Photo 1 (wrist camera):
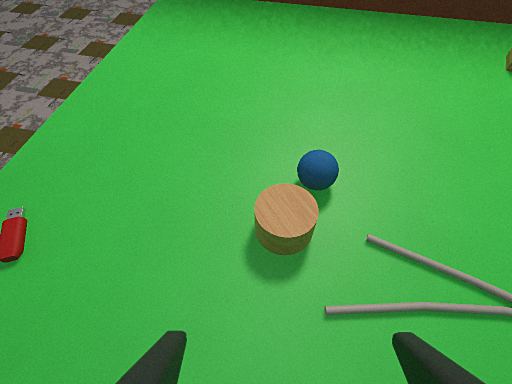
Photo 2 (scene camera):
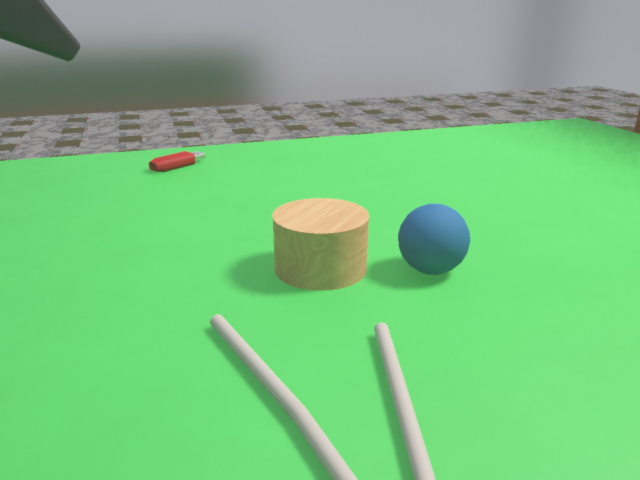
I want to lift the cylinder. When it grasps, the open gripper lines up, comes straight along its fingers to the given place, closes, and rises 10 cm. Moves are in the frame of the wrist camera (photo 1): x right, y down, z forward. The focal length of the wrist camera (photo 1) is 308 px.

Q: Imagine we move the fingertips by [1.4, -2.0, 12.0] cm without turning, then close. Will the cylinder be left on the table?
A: Yes

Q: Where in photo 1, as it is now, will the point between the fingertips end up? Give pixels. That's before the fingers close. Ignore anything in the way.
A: [290, 232]

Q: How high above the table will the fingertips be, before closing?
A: 2.8 cm
